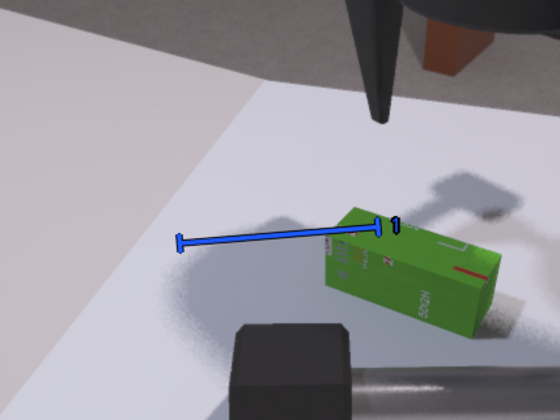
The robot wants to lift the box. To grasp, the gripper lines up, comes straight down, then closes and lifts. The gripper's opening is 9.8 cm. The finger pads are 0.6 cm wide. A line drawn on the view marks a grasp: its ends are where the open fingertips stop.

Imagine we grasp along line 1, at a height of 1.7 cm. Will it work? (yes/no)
no
